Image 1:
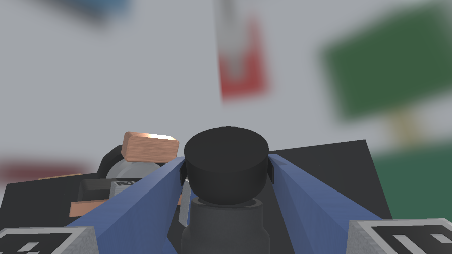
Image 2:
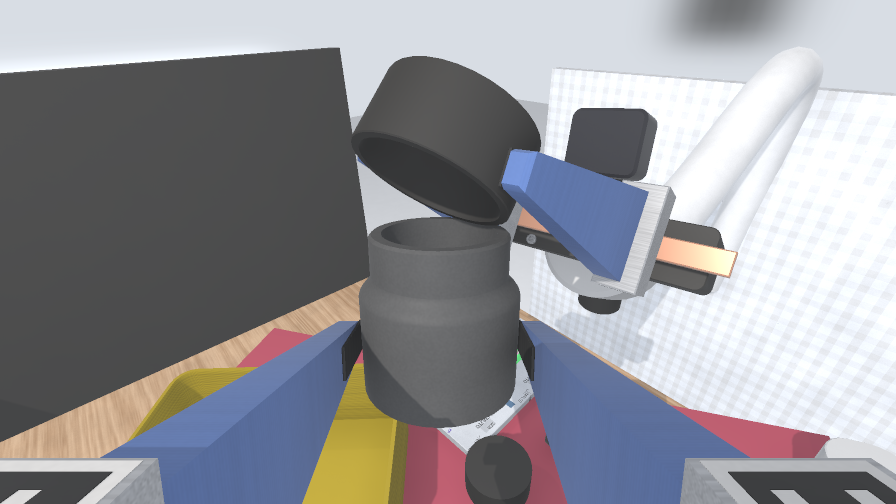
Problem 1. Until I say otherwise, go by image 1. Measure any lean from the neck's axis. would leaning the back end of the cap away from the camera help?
yes
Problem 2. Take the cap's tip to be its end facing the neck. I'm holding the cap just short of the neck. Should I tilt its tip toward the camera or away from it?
Toward the camera.
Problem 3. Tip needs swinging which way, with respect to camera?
Toward the camera.
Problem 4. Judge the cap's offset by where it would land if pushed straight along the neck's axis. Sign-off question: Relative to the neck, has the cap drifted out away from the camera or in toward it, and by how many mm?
Out away from the camera, 4.5 mm
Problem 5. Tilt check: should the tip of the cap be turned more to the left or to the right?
left
